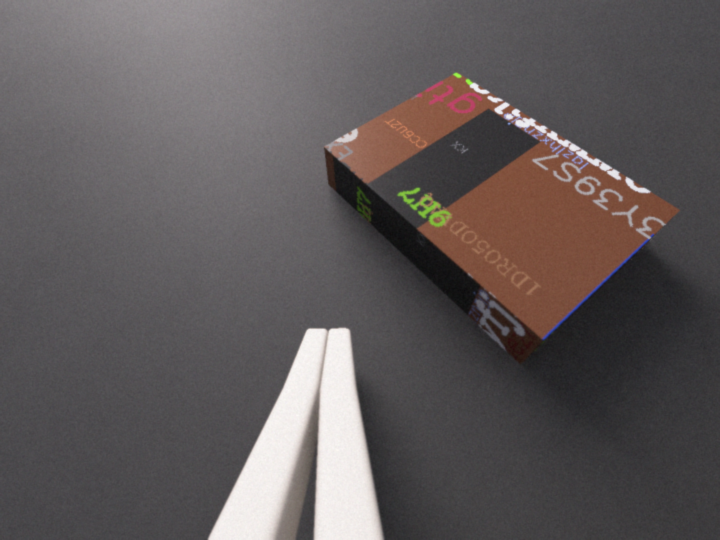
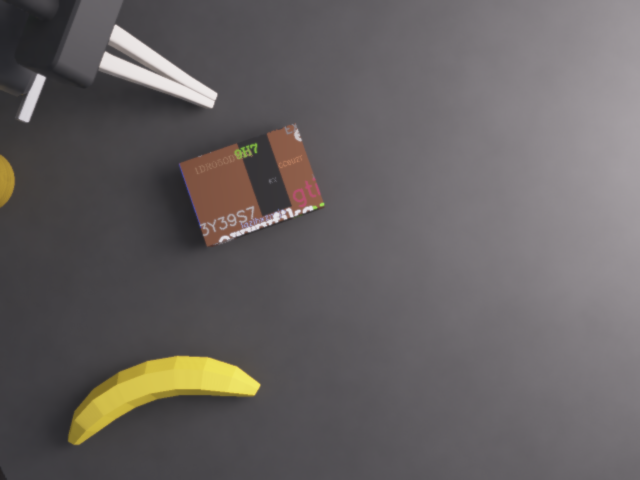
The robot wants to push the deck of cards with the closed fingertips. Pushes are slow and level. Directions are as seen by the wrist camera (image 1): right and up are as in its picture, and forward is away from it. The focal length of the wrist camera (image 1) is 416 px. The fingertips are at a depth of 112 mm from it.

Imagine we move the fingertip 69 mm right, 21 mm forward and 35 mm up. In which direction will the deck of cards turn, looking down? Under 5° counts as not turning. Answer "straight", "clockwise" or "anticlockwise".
anticlockwise

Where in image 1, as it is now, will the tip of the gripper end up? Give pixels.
(551, 225)

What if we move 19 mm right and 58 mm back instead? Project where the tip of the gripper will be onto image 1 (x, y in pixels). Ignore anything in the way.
(440, 433)
